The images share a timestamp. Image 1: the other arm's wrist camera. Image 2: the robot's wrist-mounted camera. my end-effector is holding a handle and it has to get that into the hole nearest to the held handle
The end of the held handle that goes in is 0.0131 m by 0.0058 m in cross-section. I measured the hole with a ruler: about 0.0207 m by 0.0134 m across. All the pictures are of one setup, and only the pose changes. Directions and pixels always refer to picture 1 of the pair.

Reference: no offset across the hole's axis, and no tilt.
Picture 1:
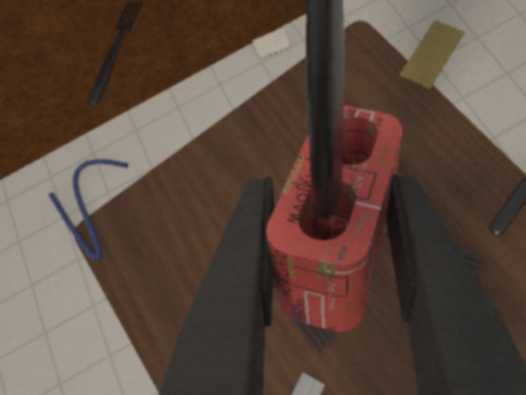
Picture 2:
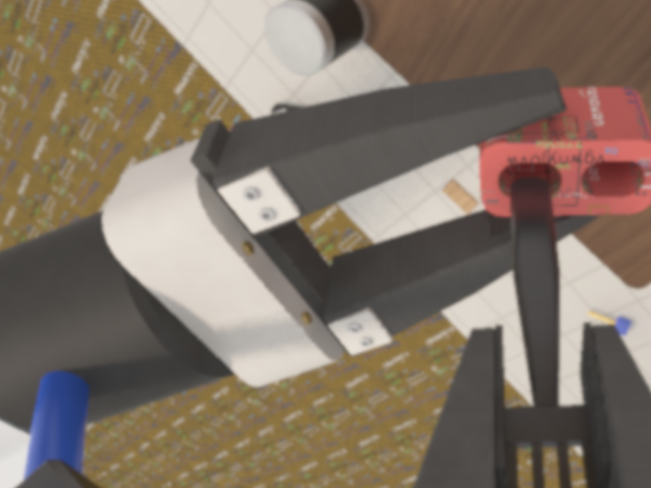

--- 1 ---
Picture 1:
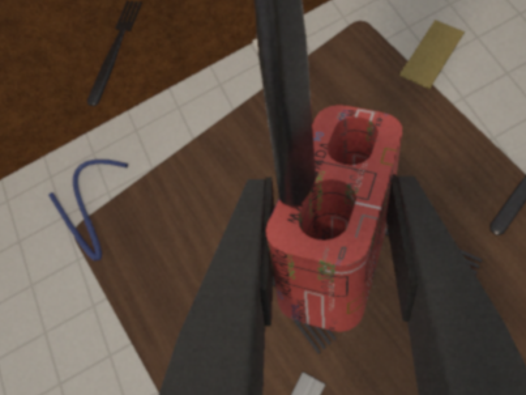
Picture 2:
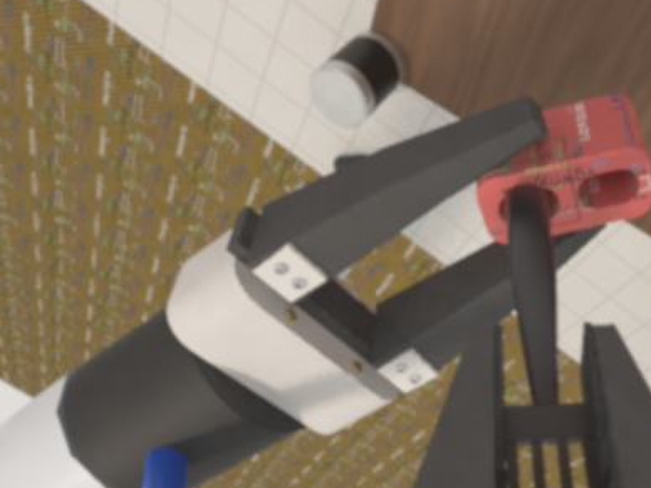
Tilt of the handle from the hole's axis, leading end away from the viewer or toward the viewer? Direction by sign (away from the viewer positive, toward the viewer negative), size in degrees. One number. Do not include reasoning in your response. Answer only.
-1.8

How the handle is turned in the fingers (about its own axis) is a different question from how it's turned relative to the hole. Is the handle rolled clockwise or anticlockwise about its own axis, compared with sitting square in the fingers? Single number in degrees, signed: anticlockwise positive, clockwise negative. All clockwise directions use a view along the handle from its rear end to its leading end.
0.0

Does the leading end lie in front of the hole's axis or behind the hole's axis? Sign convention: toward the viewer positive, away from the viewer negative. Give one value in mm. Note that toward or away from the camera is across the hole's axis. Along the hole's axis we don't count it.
-3

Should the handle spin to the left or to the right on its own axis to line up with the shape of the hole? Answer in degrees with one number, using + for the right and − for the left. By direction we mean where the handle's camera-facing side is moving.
13.2

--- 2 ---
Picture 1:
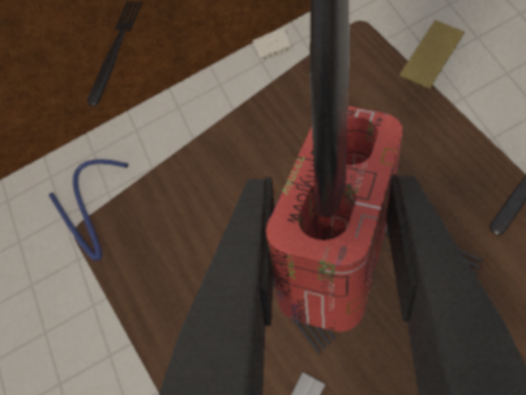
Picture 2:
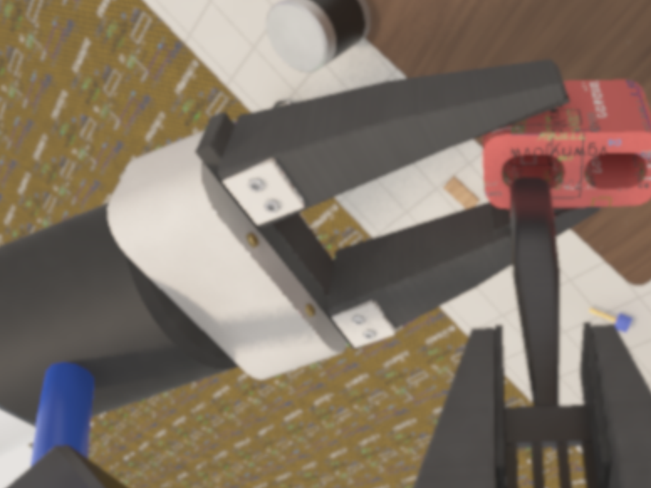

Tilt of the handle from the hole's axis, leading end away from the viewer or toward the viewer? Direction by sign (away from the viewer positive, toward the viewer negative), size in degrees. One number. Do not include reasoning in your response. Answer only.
0.0

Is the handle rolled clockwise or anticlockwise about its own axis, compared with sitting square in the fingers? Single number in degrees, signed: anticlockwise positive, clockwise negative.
0.0

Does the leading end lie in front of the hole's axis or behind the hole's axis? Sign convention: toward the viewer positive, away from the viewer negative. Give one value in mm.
2

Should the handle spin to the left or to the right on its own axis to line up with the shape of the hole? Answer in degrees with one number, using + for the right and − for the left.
0.0

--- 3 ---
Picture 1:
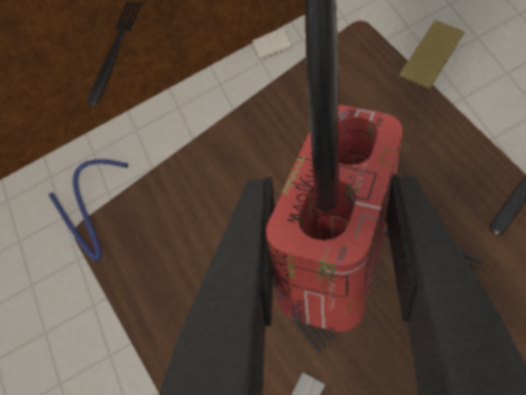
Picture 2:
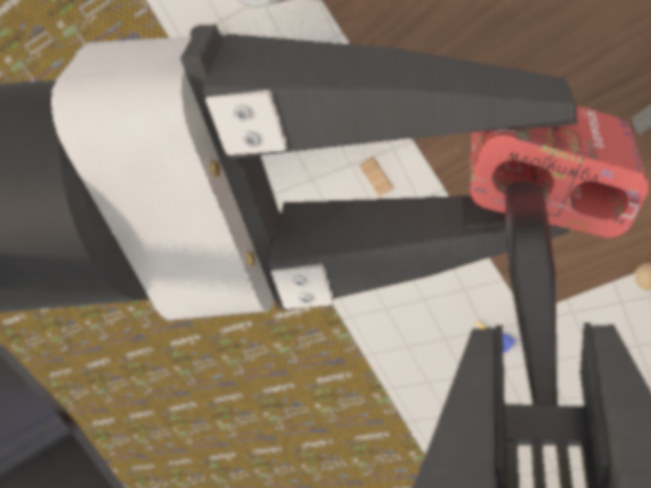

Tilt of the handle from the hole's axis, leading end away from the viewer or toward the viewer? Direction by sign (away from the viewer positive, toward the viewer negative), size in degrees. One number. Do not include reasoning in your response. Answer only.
-0.6

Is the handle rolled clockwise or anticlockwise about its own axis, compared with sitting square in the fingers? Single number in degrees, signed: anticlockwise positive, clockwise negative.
-6.1

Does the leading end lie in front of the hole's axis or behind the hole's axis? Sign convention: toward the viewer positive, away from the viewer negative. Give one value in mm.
0

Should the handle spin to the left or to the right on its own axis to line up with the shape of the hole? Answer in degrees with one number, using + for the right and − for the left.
-12.1
